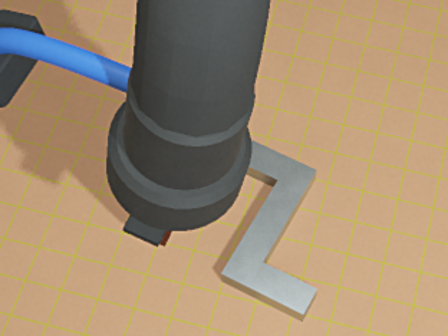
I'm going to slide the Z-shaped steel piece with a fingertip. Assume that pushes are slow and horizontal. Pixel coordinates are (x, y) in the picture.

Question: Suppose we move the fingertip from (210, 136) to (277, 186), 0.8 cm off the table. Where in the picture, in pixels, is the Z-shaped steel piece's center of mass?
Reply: (270, 224)

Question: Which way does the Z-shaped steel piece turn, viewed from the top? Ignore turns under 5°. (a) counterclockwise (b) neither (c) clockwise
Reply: c
